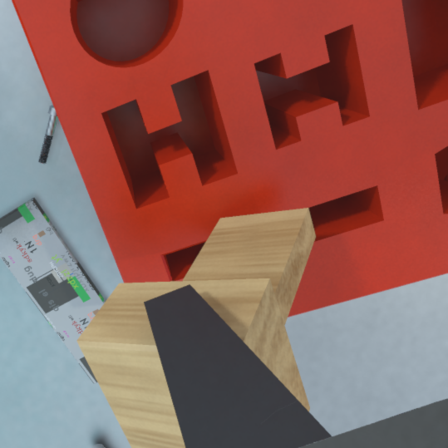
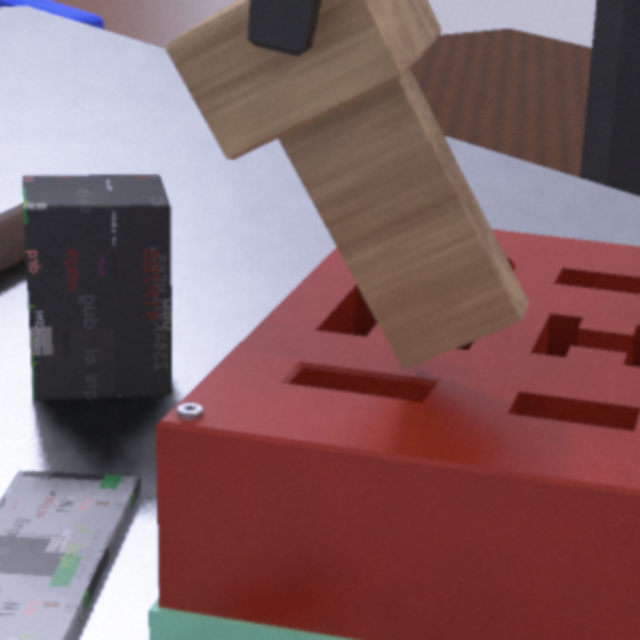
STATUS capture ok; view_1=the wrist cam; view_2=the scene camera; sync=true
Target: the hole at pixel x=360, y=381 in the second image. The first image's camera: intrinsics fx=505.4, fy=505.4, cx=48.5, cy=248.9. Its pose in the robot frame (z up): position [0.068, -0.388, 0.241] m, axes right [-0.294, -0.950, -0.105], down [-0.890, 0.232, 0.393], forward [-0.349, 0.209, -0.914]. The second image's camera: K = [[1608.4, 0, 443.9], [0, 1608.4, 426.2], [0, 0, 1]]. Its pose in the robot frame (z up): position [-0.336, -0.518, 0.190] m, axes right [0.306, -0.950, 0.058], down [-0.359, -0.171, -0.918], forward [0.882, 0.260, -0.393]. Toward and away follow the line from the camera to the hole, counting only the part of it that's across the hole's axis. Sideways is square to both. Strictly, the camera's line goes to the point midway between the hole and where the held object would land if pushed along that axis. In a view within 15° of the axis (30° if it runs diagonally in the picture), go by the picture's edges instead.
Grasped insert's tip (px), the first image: (265, 226)
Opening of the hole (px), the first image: (207, 257)
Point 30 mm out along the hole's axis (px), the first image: (223, 294)
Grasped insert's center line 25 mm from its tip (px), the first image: (246, 267)
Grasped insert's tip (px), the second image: (466, 336)
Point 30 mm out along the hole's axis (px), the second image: (365, 252)
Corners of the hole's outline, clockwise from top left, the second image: (301, 363), (433, 381), (421, 400), (285, 381)
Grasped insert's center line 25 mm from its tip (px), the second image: (414, 238)
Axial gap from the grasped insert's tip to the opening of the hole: 10.3 mm
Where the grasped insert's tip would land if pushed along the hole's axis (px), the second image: (463, 379)
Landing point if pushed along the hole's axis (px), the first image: (257, 217)

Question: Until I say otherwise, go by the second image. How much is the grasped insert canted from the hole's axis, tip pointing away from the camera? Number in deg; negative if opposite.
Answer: -3

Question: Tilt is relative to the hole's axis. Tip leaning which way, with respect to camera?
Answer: Toward the camera.

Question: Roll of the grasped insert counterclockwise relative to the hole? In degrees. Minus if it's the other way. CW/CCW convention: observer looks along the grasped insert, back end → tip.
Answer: 1

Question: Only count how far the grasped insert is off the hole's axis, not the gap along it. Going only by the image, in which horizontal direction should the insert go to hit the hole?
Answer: Leftward

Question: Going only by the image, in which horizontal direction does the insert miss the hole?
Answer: Rightward

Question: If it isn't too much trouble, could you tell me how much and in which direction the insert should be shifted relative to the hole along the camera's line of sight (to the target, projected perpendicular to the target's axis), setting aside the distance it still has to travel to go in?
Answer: 4.8 mm toward the camera

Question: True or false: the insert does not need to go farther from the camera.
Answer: True

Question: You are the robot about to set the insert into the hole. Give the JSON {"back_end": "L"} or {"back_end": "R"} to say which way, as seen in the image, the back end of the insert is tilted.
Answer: {"back_end": "L"}

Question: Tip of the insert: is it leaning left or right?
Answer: Right.
